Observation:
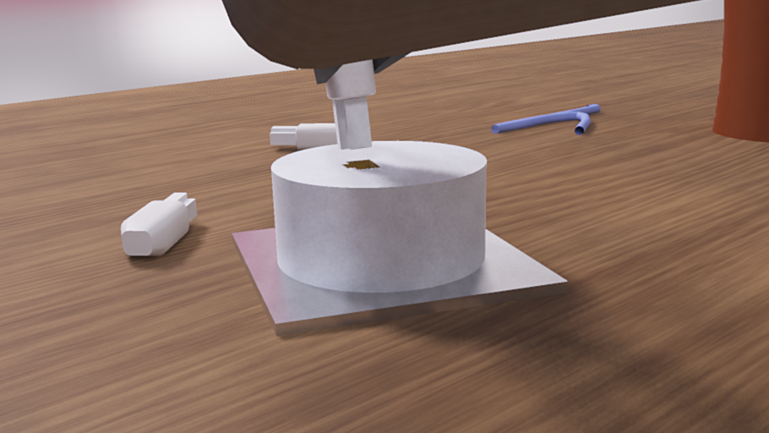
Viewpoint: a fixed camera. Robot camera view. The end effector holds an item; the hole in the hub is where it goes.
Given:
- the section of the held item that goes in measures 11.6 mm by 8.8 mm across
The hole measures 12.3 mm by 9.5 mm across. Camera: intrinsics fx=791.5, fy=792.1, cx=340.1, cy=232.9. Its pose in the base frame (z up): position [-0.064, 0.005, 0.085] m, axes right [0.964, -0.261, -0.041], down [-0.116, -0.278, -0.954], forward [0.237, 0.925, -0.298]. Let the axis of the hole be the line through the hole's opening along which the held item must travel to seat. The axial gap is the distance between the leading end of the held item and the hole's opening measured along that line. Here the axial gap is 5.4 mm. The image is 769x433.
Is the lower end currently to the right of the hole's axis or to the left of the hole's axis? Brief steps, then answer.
Lower end at (357, 146), hole at (363, 164)
Gap along the axis ≈ 5.4 mm
Pushed straight in, it lands at (358, 164)
Its miss has a component of 5.4 px left
Scale that way ≈ 3.31 px/mm
Offset = 5.4 / 3.31 = 1.6 mm
Answer: Left
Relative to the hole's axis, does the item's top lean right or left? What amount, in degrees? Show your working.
Lower end at (357, 146)
20 mm back along its center line: (349, 79)
If it were straight, that would be at (355, 79)
The difference has a component of 5.7 px left
At about 3.41 px/mm, that's 5.7 / 3.41 = 1.7 mm
Its top leans asin(1.7 / 20) = 5° that way, so its lower end points right
Answer: 5 degrees left
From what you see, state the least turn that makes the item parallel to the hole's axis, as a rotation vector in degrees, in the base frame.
[5, 4, 0]
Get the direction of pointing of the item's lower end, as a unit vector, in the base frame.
[0.06, -0.09, -0.99]
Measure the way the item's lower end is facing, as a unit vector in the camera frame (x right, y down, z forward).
[0.12, 0.97, 0.23]
